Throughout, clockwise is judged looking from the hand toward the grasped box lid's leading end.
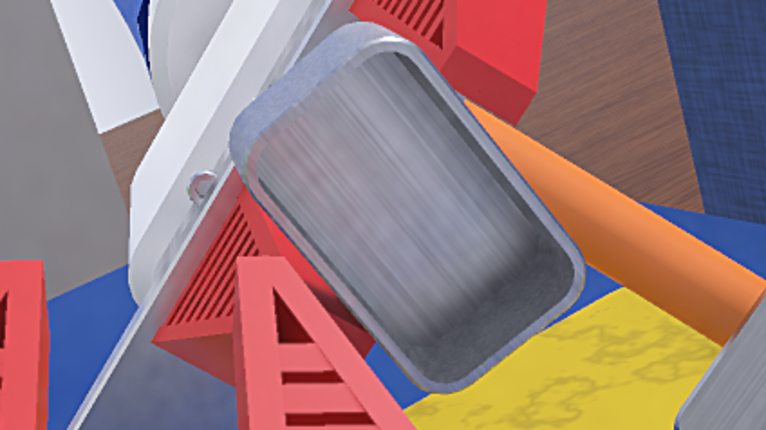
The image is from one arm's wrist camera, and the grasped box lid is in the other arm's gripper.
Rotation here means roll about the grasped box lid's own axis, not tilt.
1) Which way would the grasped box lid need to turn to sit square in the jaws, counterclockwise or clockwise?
Clockwise
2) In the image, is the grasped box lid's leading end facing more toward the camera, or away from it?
Toward
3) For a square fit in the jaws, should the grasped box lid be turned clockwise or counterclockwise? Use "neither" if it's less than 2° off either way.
Clockwise
